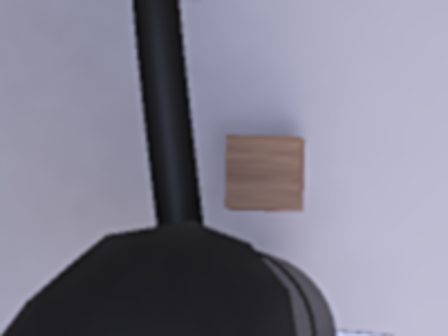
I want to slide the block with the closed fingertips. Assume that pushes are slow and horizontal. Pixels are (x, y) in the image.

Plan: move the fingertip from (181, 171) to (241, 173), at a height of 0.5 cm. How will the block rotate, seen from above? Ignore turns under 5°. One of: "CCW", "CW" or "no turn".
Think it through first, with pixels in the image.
In the image, it goes mostly right.
The center of mass is at (265, 173).
The push's line passes through the center of mass.
Pushing right, through the center of mass, slides it with almost no turn.
Answer: no turn
